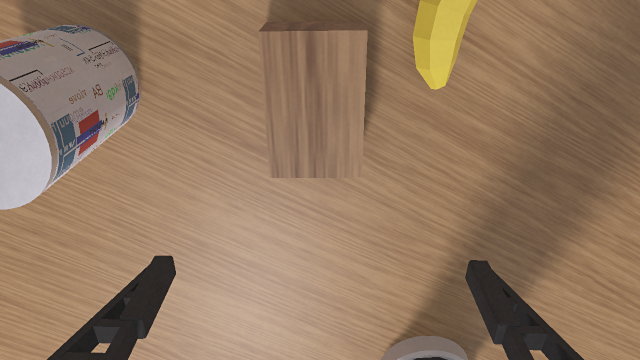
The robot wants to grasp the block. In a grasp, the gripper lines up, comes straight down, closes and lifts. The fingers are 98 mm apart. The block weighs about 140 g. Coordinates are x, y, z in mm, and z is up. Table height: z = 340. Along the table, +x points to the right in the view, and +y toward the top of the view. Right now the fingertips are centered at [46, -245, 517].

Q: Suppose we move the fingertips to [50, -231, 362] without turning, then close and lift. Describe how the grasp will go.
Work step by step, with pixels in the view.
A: Open fingertips: [253, 92] and [405, 94]
Their height above the table: 22 mm
Way in: clear.
The fingers overlap it by 17 mm from their tips.
Width at the pads: 61 mm
Once gripped, the pads press on it head-on.
Weight: about 140 g
Center of mass: [314, 101], 6 mm horizontally from the middle of where it's gripped
The pads can hold that.
Answer: It's held firmly, and lifts cleanly.

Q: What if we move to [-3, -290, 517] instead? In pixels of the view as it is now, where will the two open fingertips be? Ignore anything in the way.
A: [68, 355] and [320, 359]

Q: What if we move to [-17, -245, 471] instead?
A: [65, 195] and [290, 198]

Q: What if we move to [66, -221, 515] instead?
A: [228, 201] and [541, 205]
